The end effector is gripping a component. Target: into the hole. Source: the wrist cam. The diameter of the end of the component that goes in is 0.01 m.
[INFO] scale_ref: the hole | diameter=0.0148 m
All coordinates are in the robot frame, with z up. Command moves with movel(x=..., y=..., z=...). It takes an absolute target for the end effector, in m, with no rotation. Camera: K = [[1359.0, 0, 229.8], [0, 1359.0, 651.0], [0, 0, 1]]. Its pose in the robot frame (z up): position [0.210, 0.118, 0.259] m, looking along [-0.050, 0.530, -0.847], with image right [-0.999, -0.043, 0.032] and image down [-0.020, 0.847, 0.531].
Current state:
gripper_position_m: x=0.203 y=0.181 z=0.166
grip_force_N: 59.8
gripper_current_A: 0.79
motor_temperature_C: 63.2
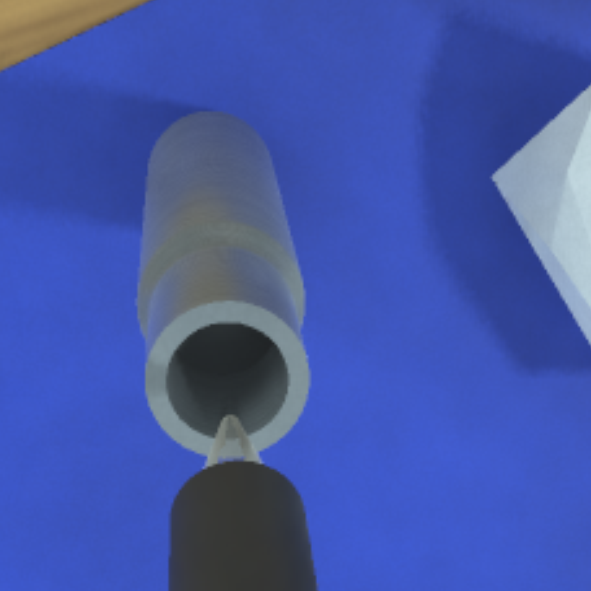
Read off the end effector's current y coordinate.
0.181
